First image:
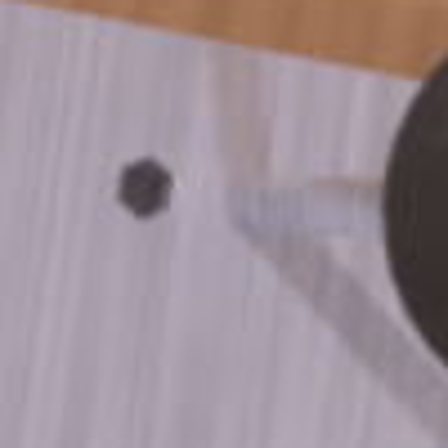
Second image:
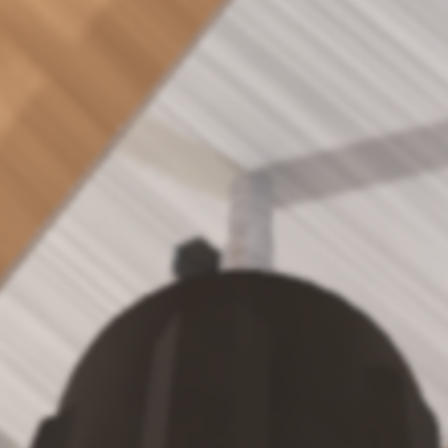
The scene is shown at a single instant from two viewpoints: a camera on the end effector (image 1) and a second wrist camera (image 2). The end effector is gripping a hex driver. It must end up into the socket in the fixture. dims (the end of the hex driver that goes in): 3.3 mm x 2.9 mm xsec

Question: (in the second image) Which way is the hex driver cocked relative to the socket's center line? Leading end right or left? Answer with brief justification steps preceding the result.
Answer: Leading end at (252, 193)
30 mm back along its center line: (244, 389)
If it were straight, that would be at (197, 386)
The difference has a component of 46.2 px right
At about 18.15 px/mm, that's 46.2 / 18.15 = 2.5 mm
Its tail end leans asin(2.5 / 30) = 5° that way, so its leading end points left
Answer: left
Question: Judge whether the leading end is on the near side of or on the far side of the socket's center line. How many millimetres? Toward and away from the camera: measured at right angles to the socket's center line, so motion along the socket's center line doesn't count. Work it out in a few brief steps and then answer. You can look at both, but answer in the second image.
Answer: The second image: leading end at (252, 193), socket at (197, 264)
The first image: leading end at (251, 203), socket at (148, 188)
Let g be the gap along the axis, d the offset away from the second image's camera, and s the offset to the right in the second image
s ≈ 2.2 mm
In the second image it looks -5.6 mm out along the axis: 0.38 g + 0.92 d - 0.02 s = -5.6
In the first image it looks 5.8 mm out along the axis: 0.34 g - 0.94 d = 5.8
Solving: g = 0.2 mm, d = -6.1 mm
Answer: near side, 6.1 mm
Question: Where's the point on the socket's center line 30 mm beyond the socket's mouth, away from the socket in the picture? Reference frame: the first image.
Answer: (348, 144)
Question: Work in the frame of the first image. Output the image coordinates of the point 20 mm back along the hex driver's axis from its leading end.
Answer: (401, 207)
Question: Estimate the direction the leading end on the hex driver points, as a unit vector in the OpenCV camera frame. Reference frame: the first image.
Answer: [-0.32, 0.01, 0.95]
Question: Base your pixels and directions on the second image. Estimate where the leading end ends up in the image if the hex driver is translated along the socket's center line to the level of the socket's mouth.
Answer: (252, 191)
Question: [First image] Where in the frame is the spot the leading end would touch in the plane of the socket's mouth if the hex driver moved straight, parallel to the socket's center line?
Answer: (250, 204)
